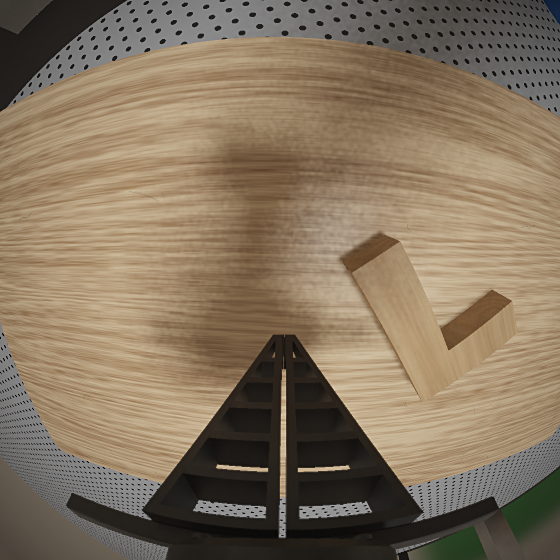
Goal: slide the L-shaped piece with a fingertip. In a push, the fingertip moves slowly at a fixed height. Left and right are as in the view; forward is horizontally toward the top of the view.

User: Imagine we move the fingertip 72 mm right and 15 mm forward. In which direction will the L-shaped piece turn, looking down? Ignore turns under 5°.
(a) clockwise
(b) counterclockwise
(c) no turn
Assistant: a

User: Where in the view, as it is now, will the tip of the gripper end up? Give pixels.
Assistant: (415, 310)

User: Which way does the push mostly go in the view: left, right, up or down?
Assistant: right

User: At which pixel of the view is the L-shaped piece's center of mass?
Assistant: (435, 329)

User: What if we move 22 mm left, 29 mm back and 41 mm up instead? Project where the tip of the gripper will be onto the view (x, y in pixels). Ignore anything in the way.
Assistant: (235, 432)

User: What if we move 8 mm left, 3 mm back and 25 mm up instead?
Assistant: (266, 370)

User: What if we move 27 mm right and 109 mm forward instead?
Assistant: (342, 121)

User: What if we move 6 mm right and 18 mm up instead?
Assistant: (297, 357)

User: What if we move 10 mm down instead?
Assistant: (284, 330)

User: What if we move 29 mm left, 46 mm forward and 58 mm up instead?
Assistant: (180, 291)

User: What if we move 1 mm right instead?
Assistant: (285, 338)

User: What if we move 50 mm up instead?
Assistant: (283, 403)
